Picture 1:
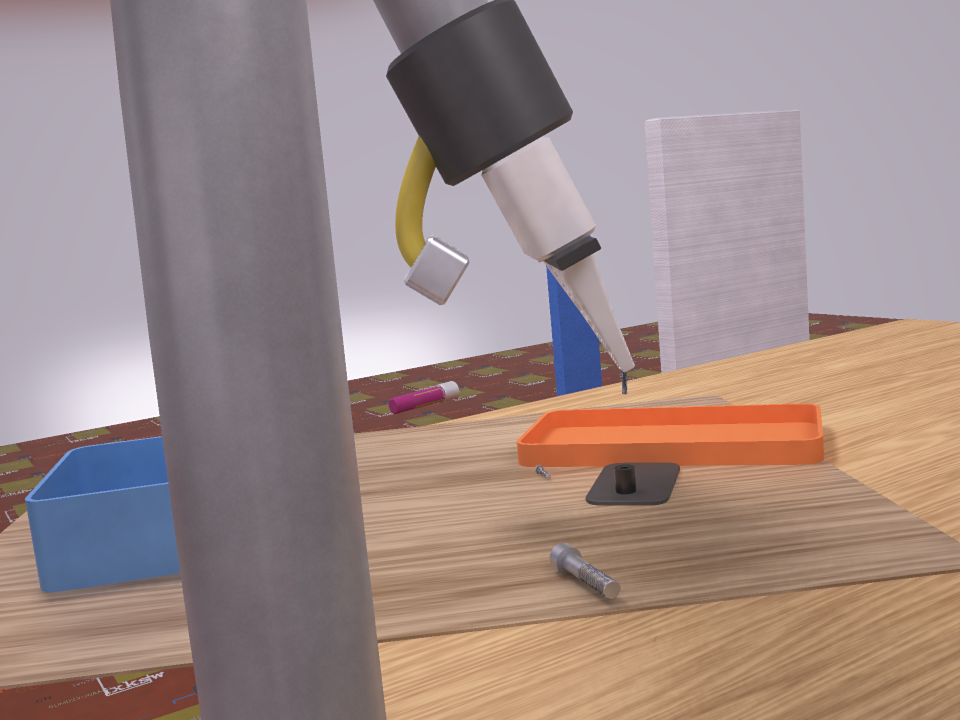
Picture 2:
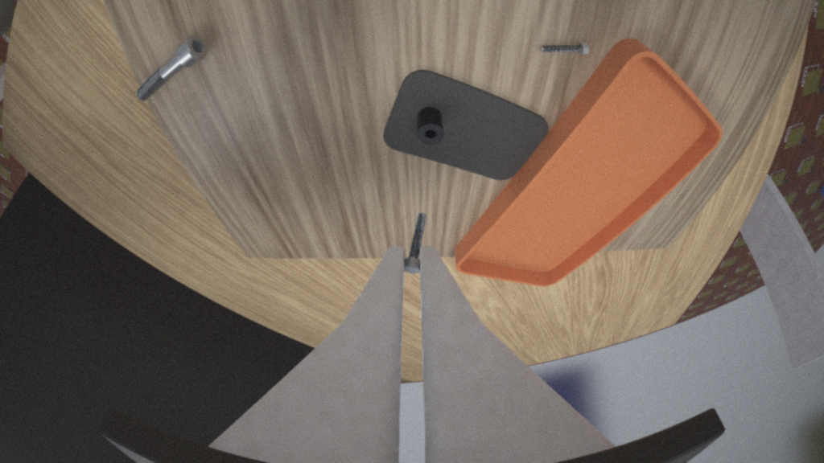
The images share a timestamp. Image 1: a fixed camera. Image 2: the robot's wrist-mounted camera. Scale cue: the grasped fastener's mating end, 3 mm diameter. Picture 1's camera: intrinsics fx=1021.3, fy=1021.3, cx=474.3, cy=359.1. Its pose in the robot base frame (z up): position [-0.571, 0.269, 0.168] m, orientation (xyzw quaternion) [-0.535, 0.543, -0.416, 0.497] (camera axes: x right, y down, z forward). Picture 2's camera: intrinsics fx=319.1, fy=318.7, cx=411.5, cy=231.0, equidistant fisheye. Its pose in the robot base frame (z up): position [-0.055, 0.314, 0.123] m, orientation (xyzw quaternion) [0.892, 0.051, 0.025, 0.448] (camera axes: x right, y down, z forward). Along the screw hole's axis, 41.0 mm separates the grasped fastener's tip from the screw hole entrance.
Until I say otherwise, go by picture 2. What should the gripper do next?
Tilt the grasped fastener's rear end 10 degrees right, pivoting on its tip. Move the grasped fastener 4.5 mm right and 2.0 mm towards the camera. Then slide it straight in.
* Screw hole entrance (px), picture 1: (624, 467)
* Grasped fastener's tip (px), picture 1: (624, 393)
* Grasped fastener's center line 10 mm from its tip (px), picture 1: (624, 375)
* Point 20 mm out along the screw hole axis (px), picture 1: (621, 430)
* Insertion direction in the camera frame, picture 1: [0.09, 0.98, 0.16]
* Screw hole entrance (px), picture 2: (430, 134)
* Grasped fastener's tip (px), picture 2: (422, 215)
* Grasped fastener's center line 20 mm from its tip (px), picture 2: (411, 268)
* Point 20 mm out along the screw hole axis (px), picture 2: (433, 166)
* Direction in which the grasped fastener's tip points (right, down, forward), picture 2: [0.17, -0.80, 0.58]
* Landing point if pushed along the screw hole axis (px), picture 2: (419, 139)
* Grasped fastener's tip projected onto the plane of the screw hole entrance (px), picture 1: (630, 468)
